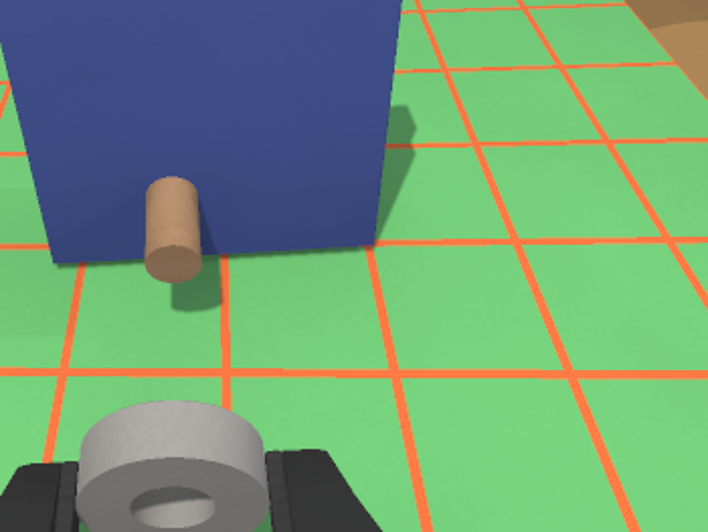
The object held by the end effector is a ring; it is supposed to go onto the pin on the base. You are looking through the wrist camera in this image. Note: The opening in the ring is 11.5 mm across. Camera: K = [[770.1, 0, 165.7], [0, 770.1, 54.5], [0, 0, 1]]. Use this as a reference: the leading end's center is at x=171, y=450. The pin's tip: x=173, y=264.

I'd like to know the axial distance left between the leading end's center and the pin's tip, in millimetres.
32.5
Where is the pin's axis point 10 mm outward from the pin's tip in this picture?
x=174, y=312
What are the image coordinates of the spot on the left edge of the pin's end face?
x=144, y=265
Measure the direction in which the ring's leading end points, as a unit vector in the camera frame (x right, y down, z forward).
[-0.01, -0.57, 0.82]
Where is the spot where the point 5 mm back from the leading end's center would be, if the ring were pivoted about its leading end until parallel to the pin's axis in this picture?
x=172, y=486
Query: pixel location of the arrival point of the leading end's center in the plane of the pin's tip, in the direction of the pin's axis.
x=169, y=268
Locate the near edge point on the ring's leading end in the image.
x=170, y=398
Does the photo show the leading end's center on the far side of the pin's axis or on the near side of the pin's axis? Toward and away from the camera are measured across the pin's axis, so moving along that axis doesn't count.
Far side
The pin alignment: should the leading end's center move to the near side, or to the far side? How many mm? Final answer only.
0.9 mm to the near side
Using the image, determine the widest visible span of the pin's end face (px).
57
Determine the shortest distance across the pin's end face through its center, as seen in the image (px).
38
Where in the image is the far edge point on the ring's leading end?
x=172, y=495
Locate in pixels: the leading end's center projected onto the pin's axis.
x=177, y=446
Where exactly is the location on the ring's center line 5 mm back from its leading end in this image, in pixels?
x=172, y=486
